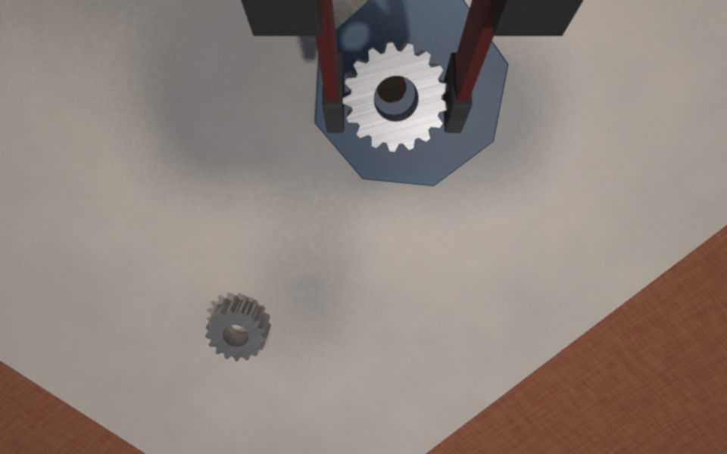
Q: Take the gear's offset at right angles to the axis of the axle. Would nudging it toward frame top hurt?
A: Yes

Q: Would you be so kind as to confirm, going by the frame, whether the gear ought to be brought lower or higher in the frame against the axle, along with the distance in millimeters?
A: Lower, 1.6 mm
